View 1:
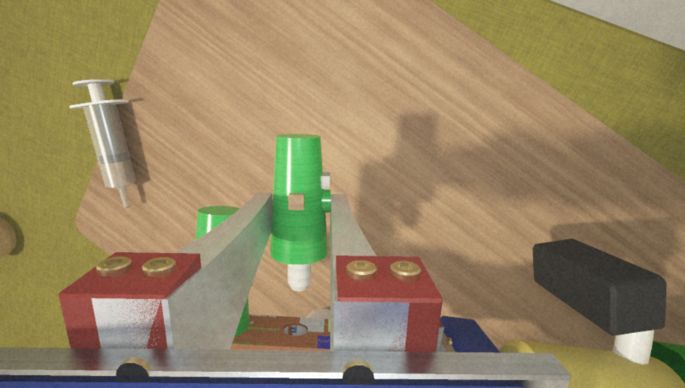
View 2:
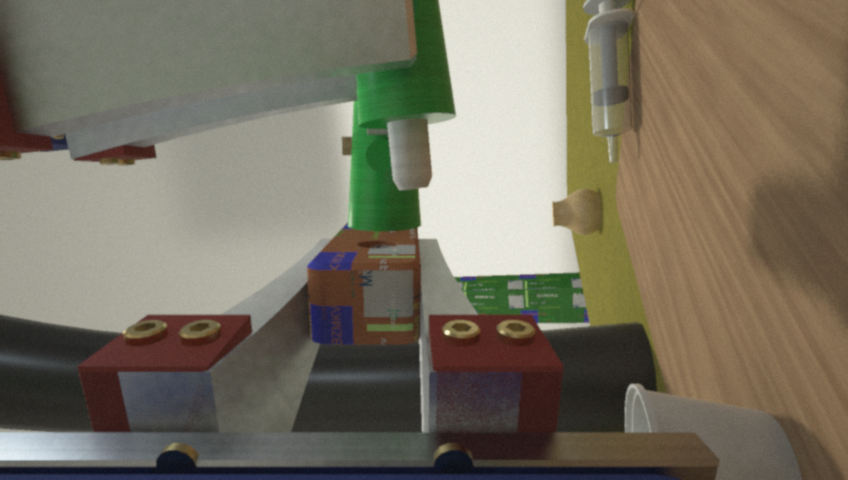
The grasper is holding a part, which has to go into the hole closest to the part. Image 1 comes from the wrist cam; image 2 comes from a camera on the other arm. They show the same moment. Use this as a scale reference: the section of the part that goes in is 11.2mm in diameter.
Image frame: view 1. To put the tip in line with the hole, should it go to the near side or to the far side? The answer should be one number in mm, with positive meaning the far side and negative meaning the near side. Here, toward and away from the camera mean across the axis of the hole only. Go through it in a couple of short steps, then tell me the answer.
View 1: tip at [299, 286], hole at [295, 328]
View 2: tip at [413, 188], hole at [377, 244]
Let g be the gap along the axis, d the offset away from view 1's camera, and s the offset to the right in view 1
s ≈ 0.8 mm
In view 1 it looks 19.2 mm out along the axis: 0.86 g + 0.5 d = 19.2
In view 2 it looks 10.5 mm across the axis (right is positive): 1.0 d - 0.03 s = 10.5
Solving: g = 16.2 mm, d = 10.5 mm
Answer: -10.5
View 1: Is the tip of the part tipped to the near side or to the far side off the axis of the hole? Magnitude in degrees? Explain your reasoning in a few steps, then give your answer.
If it were straight, the part would be seen about 66° from end-on
It's seen about 61° from end-on
Its rear end leans 66 - 61 = 5° to the near side, so its tip points to the far side
Answer: Far side, 5°
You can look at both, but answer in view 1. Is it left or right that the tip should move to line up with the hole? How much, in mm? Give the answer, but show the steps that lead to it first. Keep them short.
Tip at [299, 286], hole at [295, 328]
Gap along the axis ≈ 16.1 mm
Pushed straight in, it lands at [297, 317]
Its miss has a component of 1.6 px right
Scale that way ≈ 2.1 px/mm
Offset = 1.6 / 2.1 = 0.8 mm
Answer: Left, 0.8 mm
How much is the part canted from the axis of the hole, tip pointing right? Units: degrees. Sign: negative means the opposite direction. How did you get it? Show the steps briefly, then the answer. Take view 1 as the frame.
Tip at [299, 286]
50 mm back along its center line: [298, 186]
If it were straight, that would be at [305, 184]
The difference has a component of 6.5 px left
At about 2.22 px/mm, that's 6.5 / 2.22 = 2.9 mm
Its rear end leans asin(2.9 / 50) = 3° that way, so its tip points right
Answer: 3
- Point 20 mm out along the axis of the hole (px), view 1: [297, 288]
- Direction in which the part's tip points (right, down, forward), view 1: [-0.02, 0.96, 0.29]
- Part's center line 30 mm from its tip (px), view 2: [403, 77]
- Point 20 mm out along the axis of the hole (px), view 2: [376, 174]
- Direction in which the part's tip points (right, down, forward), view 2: [0.10, 0.98, 0.17]
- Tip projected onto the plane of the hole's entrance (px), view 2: [413, 244]
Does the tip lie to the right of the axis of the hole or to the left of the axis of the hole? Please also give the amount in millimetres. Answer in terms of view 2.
Right, 10.5 mm
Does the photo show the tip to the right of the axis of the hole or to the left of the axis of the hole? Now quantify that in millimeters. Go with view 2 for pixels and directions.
Right, 10.5 mm
